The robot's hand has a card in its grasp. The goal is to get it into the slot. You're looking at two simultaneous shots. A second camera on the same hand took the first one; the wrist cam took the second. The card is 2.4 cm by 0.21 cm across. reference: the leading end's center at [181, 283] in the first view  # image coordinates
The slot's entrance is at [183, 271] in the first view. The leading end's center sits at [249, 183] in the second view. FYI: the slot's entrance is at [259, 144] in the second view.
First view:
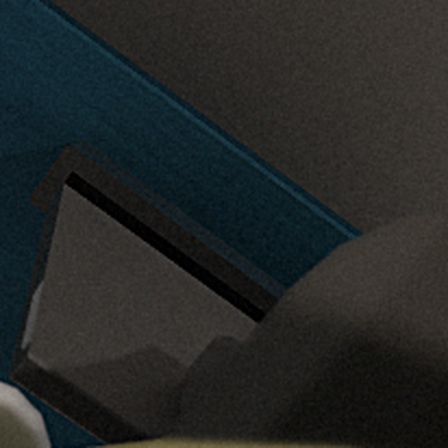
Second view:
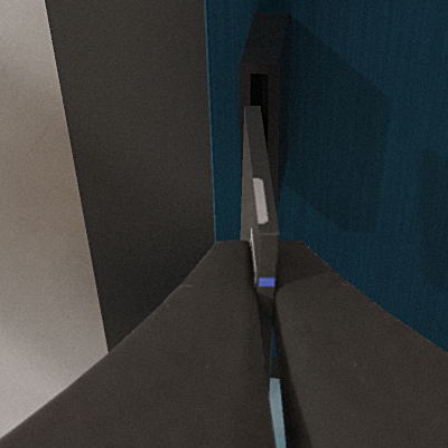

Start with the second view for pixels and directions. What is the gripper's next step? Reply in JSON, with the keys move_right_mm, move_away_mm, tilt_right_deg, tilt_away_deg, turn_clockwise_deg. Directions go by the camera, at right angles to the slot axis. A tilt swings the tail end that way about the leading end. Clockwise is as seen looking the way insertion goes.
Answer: {"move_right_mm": 0.2, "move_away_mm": 0.0, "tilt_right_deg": -9, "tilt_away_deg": 12, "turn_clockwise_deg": -2}

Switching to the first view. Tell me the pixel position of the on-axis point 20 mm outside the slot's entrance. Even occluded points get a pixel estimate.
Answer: [174, 302]

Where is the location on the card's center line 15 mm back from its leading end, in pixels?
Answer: [180, 362]

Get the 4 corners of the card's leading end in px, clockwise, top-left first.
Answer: [64, 182], [310, 360], [293, 380], [48, 203]

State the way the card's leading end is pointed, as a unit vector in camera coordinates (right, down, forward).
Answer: [0.00, -0.42, 0.91]

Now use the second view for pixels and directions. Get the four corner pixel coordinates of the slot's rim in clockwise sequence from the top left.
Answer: [250, 73], [268, 74], [267, 207], [251, 206]

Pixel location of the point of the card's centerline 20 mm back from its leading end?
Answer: [258, 263]

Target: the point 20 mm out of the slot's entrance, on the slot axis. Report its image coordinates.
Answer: [239, 235]

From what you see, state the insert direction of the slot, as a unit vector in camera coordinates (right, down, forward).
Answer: [0.18, -0.71, 0.68]

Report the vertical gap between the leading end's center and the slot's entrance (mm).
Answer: 9.2

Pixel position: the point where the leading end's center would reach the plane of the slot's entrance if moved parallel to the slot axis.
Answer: [258, 144]

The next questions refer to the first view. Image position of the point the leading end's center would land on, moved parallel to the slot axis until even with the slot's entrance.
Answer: [185, 270]

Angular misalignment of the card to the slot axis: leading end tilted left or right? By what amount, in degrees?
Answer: 1° left

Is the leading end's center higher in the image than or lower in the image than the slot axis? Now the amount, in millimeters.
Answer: 0.1 mm higher
